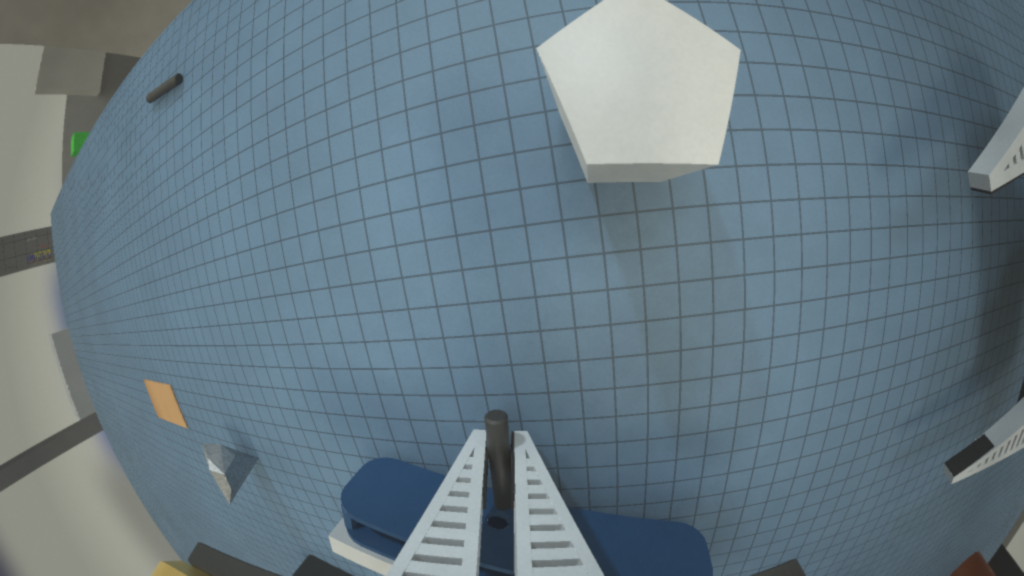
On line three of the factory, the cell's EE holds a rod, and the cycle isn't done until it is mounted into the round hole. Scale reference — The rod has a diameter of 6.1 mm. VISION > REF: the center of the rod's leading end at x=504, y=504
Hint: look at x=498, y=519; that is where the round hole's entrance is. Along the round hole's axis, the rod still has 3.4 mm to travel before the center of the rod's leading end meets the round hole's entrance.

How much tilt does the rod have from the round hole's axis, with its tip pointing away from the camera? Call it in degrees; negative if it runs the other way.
7

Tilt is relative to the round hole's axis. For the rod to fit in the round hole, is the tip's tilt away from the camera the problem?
Yes

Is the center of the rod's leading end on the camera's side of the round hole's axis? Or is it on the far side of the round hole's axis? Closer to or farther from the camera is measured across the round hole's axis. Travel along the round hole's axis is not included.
far side

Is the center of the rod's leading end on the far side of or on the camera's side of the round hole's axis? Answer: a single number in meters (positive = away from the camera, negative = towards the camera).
0.0043

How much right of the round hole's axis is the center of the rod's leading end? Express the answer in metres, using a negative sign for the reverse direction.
0.0007

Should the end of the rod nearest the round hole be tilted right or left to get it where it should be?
left

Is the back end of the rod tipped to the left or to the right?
left
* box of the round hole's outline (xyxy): [487, 512, 509, 528]
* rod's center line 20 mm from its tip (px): x=500, y=462
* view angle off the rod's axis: 37 degrees
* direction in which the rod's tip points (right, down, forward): [0.04, 0.94, 0.34]
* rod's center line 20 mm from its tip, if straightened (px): x=514, y=459
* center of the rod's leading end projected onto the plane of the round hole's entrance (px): x=502, y=510
